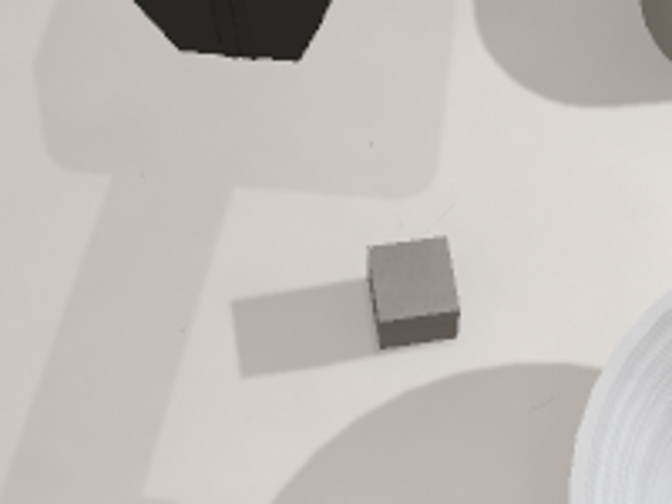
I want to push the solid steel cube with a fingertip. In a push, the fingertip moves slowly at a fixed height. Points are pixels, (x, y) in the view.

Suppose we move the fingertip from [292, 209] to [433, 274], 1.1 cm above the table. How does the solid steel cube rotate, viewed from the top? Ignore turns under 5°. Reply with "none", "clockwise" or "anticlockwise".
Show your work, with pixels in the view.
In the view, it goes mostly right.
The center of mass is at [412, 293].
The push's line passes above the center of mass.
Pushing right, above the center of mass, turns it clockwise.
Answer: clockwise
